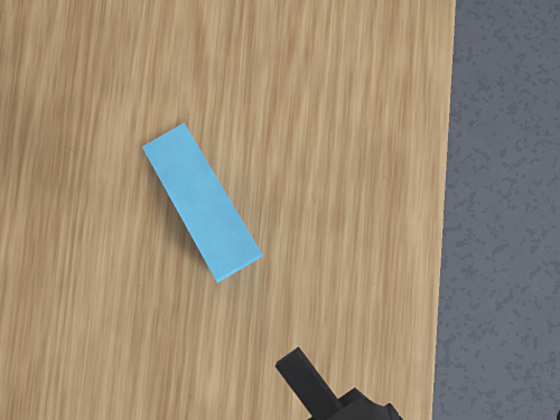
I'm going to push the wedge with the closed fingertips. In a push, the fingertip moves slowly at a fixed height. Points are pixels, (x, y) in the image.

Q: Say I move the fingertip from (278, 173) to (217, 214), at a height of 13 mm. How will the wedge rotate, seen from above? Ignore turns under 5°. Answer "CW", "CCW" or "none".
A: none
